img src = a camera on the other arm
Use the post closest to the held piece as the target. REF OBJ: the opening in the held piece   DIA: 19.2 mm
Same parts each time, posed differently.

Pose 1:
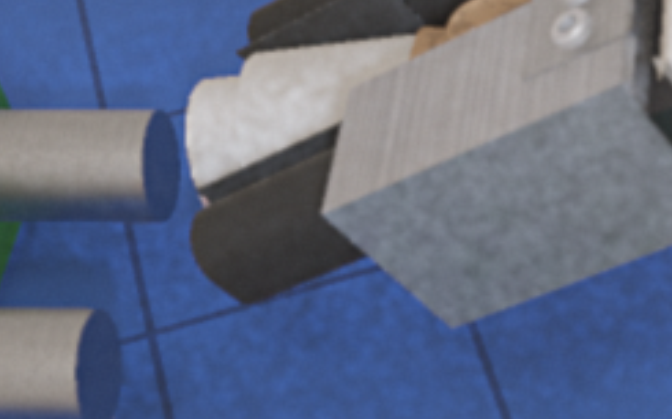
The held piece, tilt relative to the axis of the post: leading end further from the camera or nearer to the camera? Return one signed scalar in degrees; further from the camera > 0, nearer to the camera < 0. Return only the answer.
+3
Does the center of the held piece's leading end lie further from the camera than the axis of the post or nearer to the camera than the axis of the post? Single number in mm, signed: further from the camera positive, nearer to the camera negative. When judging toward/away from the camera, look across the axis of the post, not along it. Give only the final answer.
-2.5
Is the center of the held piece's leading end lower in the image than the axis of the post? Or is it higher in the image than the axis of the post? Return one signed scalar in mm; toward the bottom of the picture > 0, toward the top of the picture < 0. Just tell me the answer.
-2.4

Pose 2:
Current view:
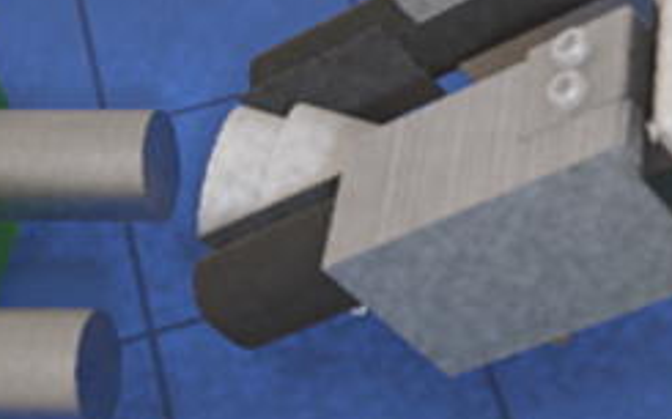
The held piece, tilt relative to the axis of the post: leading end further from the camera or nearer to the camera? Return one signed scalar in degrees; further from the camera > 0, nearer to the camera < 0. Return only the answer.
-6
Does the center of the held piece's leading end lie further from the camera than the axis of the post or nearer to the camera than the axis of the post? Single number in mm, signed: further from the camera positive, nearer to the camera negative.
+1.7
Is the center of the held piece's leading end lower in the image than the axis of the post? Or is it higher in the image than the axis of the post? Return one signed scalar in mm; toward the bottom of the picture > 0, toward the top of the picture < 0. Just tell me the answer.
+1.2

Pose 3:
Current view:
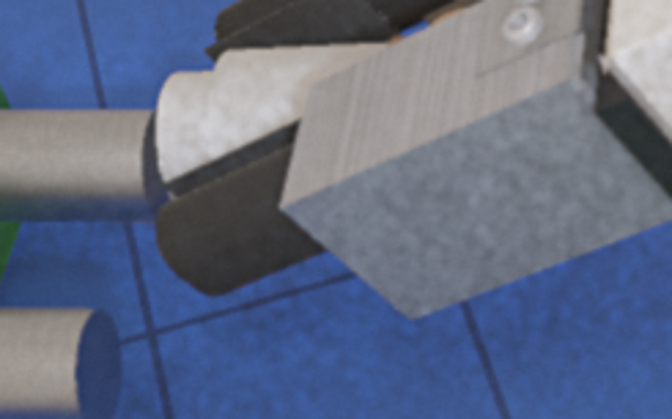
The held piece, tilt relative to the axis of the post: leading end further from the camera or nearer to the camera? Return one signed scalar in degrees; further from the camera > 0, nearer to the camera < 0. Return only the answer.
+1
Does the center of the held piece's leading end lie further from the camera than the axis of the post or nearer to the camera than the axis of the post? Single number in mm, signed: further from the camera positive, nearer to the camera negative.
+1.7
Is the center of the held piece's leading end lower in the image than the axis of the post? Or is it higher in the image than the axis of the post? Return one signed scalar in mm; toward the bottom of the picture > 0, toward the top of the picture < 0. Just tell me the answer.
-3.7

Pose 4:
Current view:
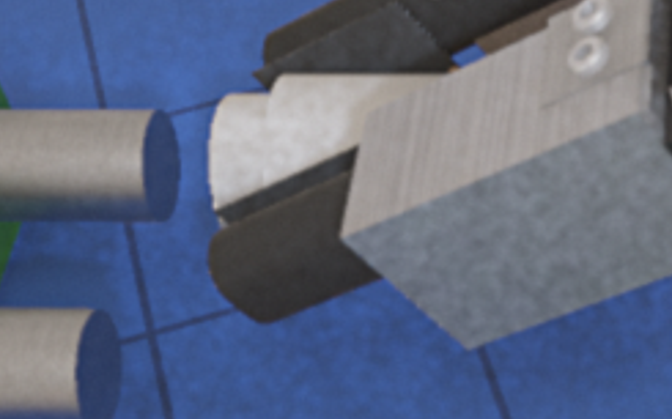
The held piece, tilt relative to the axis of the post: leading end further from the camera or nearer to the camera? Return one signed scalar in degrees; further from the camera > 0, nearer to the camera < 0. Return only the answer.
0
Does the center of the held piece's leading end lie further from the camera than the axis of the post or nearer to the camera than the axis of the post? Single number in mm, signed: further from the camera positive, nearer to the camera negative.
0.0
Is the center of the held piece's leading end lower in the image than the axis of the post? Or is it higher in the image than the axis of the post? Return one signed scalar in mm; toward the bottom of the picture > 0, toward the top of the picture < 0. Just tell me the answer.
0.0

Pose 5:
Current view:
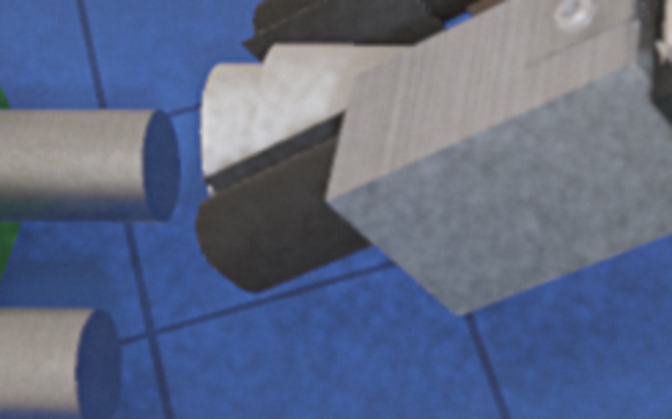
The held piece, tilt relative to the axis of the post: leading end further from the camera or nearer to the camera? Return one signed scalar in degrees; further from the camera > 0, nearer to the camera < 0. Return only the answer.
-2
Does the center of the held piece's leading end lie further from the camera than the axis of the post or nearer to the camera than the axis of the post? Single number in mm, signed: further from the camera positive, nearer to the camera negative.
-3.3
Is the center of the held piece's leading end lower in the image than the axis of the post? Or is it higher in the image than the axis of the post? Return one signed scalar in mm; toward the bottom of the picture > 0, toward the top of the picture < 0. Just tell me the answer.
-4.9

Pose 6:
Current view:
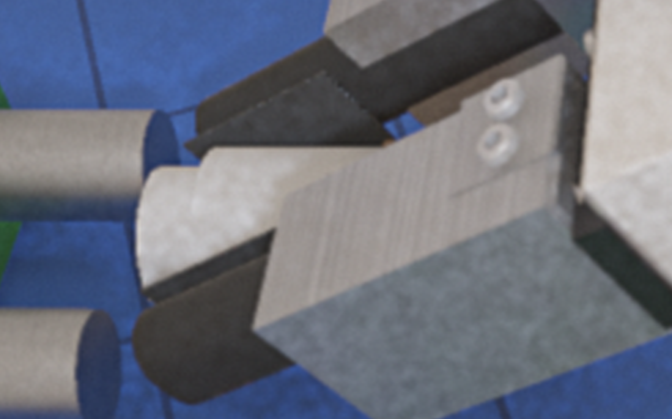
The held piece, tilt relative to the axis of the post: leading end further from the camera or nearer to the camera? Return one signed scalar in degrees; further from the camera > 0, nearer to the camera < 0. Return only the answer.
0
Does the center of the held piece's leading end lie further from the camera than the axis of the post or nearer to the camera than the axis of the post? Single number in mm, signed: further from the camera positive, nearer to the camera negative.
-7.3
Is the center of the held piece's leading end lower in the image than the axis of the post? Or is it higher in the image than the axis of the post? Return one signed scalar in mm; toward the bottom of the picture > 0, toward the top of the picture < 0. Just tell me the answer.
+12.0
